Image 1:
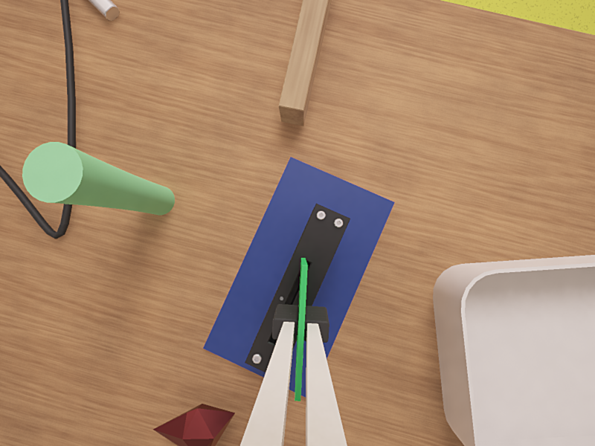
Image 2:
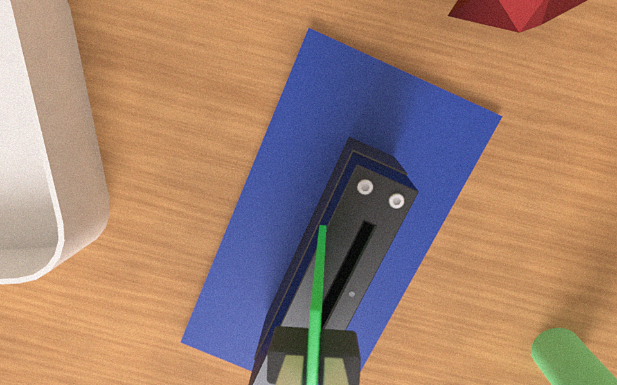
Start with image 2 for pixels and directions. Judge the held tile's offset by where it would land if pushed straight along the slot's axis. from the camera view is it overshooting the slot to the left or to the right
to the left

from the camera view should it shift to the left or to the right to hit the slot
to the right

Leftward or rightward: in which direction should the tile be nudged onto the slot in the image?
Rightward

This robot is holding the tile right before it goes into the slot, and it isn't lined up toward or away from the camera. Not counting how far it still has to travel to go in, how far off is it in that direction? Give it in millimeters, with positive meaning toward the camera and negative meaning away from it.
-1.1 mm

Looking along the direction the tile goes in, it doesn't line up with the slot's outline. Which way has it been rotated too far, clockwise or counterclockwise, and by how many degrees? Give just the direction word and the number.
counterclockwise 21

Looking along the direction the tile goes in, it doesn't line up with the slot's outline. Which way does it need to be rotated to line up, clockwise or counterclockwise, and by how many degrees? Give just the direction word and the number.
clockwise 21

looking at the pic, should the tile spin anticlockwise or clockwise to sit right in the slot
clockwise
